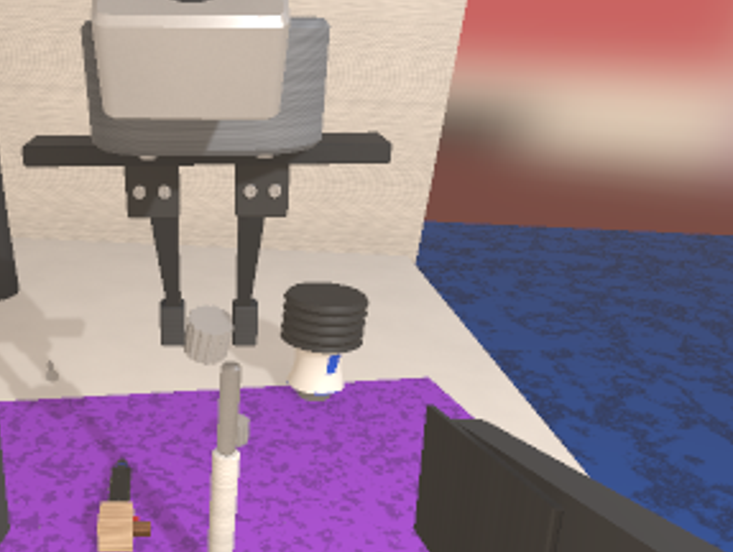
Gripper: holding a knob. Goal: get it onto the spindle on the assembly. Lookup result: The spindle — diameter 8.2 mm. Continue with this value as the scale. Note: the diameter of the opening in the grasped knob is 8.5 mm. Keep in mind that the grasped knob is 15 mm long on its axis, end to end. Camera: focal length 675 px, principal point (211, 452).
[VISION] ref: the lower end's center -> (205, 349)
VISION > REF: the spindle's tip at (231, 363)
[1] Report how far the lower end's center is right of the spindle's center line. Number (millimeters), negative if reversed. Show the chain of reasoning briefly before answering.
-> Lower end at (205, 349), spindle at (231, 363)
Gap along the axis ≈ 5.4 mm
Pushed straight on, it lands at (204, 362)
Its miss has a component of 26.7 px left
Scale that way ≈ 2.6 px/mm
Offset = 26.7 / 2.6 = 10.3 mm
=> -10.3
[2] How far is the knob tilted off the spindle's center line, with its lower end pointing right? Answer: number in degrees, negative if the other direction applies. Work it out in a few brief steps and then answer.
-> Lower end at (205, 349)
10 mm back along its center line: (209, 329)
If it were straight, that would be at (206, 324)
The difference has a component of 3.9 px right
At about 2.7 px/mm, that's 3.9 / 2.7 = 1.4 mm
Its top leans asin(1.4 / 10) = 8° that way, so its lower end points left
=> -8
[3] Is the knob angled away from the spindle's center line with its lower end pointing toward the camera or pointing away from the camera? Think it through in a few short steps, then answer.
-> If it were straight, the knob would be seen about 67° from end-on
It's seen about 49° from end-on
Its top leans 67 - 49 = 18° toward the camera, so its lower end points away from the camera
=> Away
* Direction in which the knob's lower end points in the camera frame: [-0.17, 0.63, 0.76]
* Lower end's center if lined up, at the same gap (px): (232, 350)
